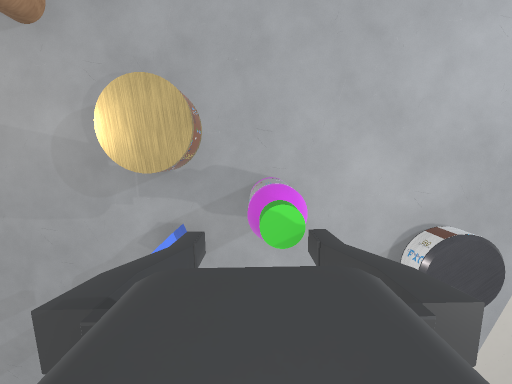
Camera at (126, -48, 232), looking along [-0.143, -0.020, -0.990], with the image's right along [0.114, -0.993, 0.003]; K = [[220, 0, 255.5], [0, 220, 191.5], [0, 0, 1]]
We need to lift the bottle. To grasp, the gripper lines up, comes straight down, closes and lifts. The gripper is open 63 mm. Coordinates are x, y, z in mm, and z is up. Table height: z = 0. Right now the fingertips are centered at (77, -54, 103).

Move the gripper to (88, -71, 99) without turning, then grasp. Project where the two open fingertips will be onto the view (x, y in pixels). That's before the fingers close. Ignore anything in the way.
(235, 226) and (335, 224)

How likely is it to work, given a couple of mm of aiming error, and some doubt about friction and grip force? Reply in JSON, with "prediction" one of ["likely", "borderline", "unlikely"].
{"prediction": "likely"}

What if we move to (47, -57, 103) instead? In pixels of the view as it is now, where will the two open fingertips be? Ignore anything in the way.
(206, 288) and (306, 286)

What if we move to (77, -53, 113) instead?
(200, 248) and (311, 246)

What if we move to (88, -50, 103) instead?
(200, 224) and (304, 222)

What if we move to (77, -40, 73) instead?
(195, 225) and (279, 223)
